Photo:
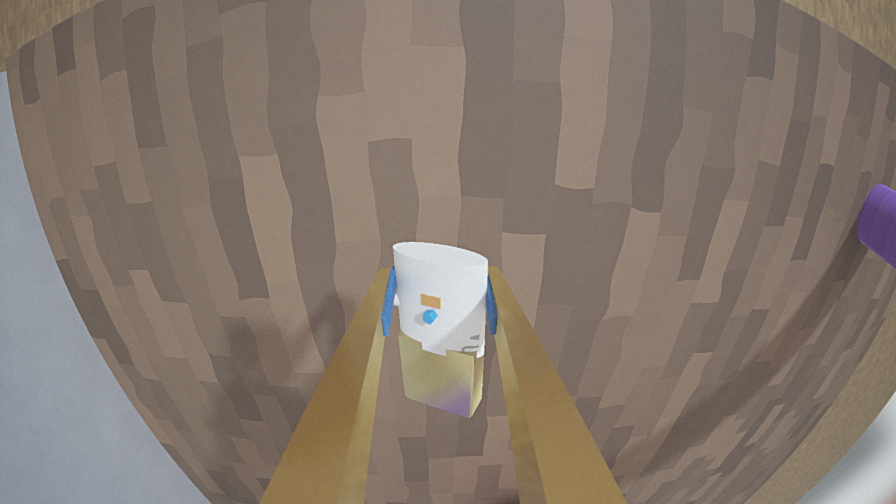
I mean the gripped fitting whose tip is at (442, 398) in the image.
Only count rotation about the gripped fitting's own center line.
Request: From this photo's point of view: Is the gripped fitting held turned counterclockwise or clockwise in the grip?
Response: Clockwise
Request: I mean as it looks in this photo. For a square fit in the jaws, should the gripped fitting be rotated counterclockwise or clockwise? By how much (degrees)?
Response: Counterclockwise, 26°
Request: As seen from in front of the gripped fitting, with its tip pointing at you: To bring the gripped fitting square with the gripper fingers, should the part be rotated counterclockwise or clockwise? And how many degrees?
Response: Clockwise, 26°
